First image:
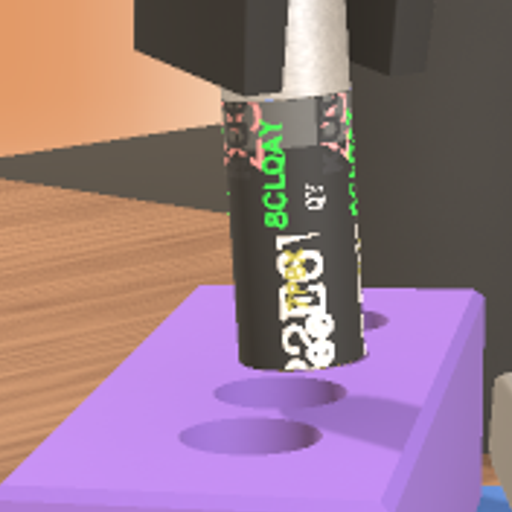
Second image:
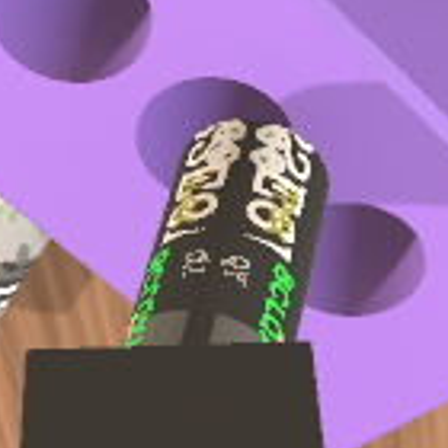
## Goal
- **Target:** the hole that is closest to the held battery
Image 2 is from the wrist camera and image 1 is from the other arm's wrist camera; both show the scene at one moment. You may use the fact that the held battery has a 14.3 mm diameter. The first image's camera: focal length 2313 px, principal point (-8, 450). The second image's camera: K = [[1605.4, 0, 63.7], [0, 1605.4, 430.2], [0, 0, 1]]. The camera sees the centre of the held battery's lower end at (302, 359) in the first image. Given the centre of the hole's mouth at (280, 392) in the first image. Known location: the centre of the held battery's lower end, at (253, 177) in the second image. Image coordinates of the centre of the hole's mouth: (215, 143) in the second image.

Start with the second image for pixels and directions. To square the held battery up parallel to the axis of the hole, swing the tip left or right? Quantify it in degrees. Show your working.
Tip at (253, 177)
20 mm back along its center line: (213, 328)
If it were straight, that would be at (228, 326)
The difference has a component of 13.8 px left
At about 11.59 px/mm, that's 13.8 / 11.59 = 1.2 mm
Its rear end leans asin(1.2 / 20) = 3° that way, so its tip points right
=> 3 deg left

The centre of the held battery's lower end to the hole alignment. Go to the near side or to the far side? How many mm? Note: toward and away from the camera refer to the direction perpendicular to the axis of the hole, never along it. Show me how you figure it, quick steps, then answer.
The second image: tip at (253, 177), hole at (215, 143)
The first image: tip at (302, 359), hole at (280, 392)
Let g be the gap along the axis, d the offset away from the second image's camera, and s the offset to the right in the second image
s ≈ 4.2 mm
In the second image it looks 2.4 mm out along the axis: 0.63 g + 0.78 d - 0.02 s = 2.4
In the first image it looks 3.7 mm out along the axis: 0.97 g - 0.12 d - 0.21 s = 3.7
Solving: g = 4.7 mm, d = -0.6 mm
=> 0.6 mm to the far side
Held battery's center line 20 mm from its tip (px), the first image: (291, 185)
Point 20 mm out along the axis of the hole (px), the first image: (278, 222)
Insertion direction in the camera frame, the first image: [0.04, 0.96, 0.27]
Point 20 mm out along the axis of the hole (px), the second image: (186, 285)
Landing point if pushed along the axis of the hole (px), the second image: (259, 146)
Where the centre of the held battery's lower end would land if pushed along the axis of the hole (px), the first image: (302, 399)

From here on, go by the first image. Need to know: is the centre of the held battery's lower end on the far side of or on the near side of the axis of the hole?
Near side

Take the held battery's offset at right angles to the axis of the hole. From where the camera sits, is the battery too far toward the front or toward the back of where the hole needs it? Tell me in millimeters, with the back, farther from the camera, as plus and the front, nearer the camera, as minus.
-3.4 mm
